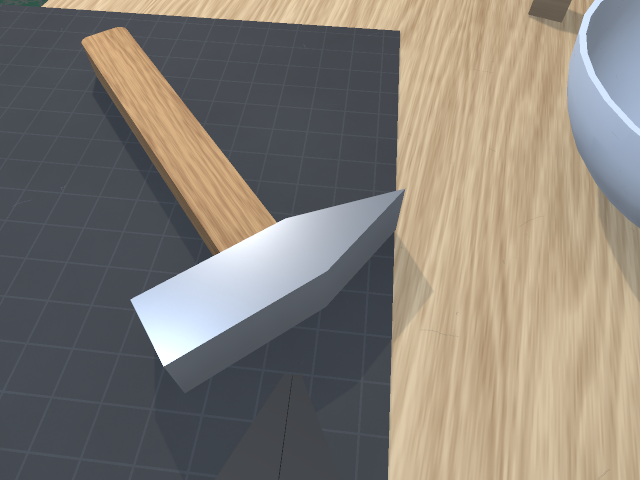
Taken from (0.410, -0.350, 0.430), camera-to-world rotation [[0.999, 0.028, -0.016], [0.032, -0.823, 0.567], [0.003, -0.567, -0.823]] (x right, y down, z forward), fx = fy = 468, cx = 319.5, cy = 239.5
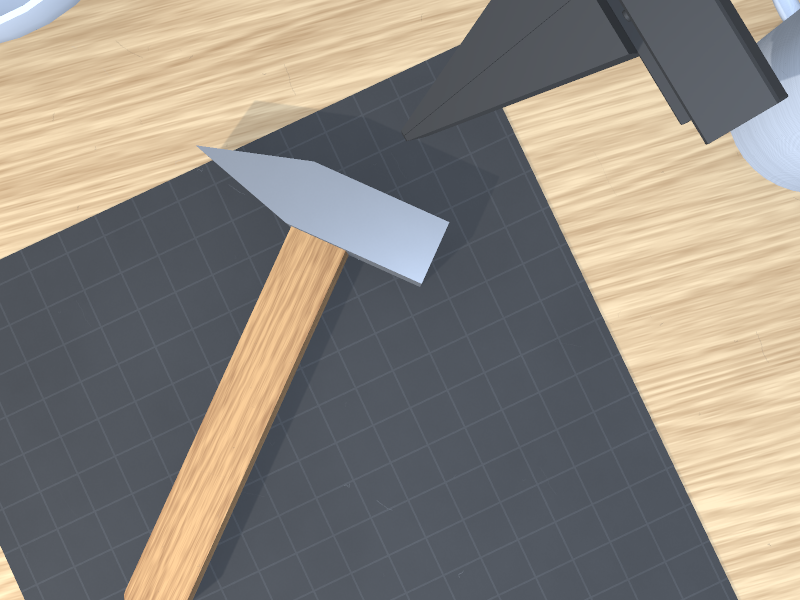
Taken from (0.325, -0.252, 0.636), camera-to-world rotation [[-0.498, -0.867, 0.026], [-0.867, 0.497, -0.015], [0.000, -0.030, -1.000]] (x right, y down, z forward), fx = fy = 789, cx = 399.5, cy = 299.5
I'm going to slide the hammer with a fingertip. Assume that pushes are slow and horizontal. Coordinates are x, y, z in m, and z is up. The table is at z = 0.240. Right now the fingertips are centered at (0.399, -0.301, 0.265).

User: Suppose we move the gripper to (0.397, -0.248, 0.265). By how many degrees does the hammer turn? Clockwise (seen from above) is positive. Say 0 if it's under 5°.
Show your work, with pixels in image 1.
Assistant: The push goes from (293, 393) to (295, 264).
In image 1, it goes mostly up.
The center of mass is at (255, 268). Projected to the push's height, it's at (252, 256).
The push's line passes right of the center of mass.
Pushing up, right of the center of mass, turns it counterclockwise.
Answer: -15

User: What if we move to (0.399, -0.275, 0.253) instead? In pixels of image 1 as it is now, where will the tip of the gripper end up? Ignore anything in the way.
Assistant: (298, 335)
